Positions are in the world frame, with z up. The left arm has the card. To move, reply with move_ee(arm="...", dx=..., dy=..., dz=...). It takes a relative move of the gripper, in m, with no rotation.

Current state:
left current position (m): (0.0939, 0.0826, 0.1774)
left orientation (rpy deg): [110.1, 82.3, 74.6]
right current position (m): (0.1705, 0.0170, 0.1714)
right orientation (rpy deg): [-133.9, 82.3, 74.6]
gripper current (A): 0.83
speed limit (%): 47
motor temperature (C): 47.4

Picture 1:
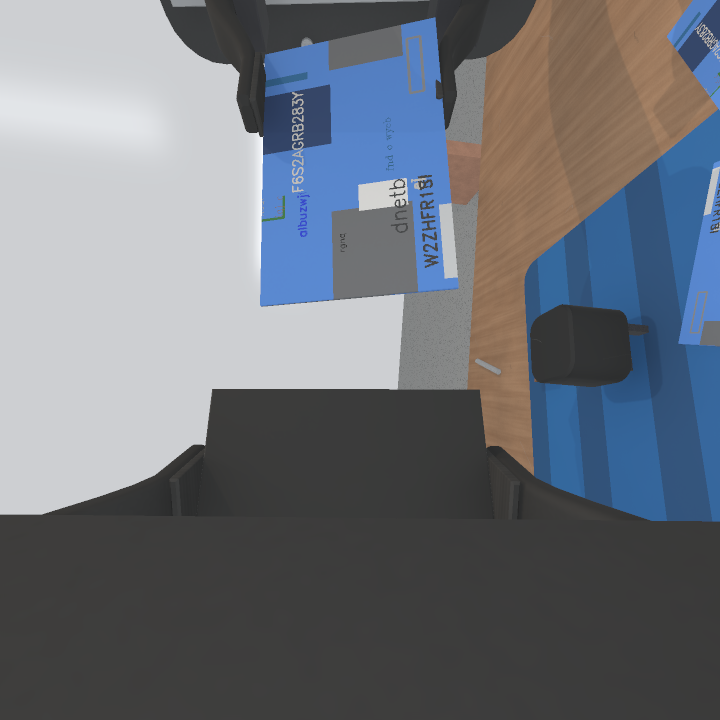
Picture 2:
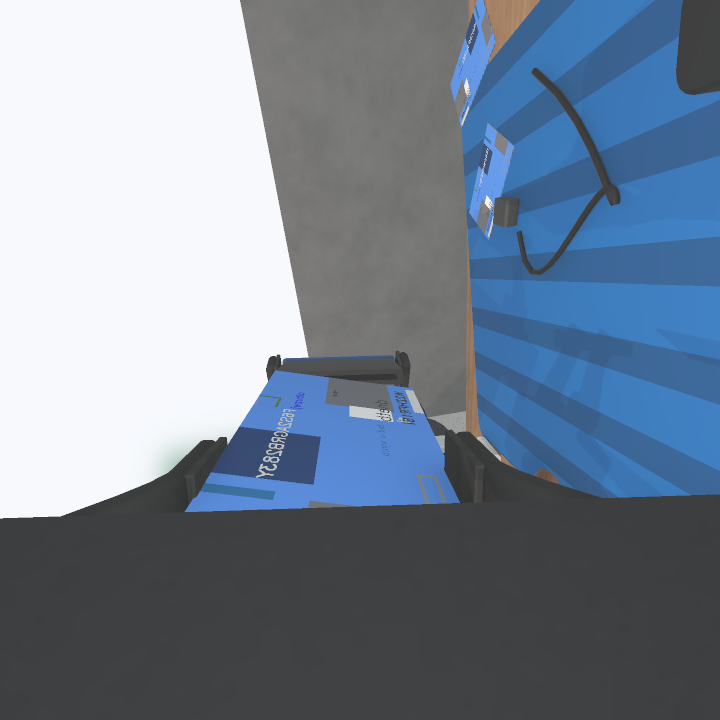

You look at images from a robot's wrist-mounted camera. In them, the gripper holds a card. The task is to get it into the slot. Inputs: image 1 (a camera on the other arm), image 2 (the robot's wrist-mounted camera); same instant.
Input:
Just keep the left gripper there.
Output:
move_ee(arm="left", dx=0.0000, dy=0.0000, dz=0.0000)
